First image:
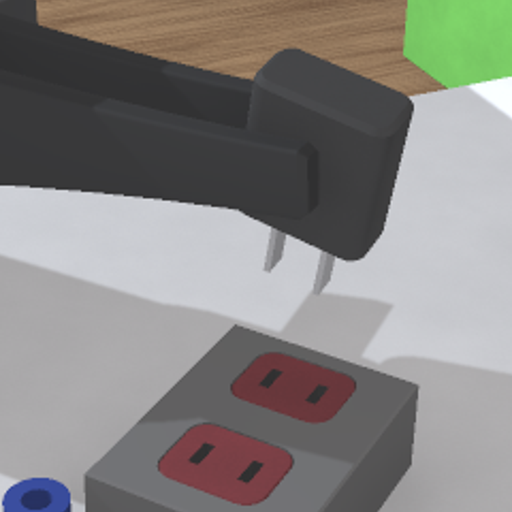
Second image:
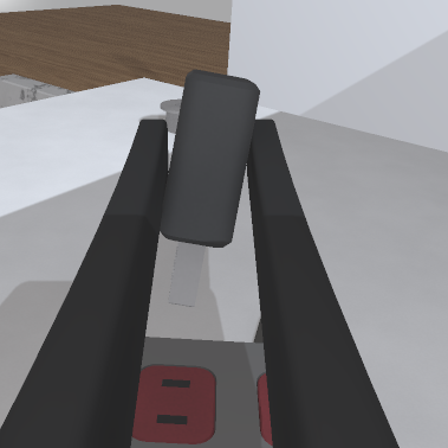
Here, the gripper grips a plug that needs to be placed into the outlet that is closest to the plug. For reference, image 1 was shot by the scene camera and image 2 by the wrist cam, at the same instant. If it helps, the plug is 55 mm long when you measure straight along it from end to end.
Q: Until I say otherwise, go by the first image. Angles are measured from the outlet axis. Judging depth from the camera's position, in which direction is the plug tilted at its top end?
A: Toward the camera's position

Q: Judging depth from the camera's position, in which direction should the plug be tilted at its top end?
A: Away from the camera's position

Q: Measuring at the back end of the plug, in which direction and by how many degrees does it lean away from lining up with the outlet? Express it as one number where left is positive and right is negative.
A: -7°
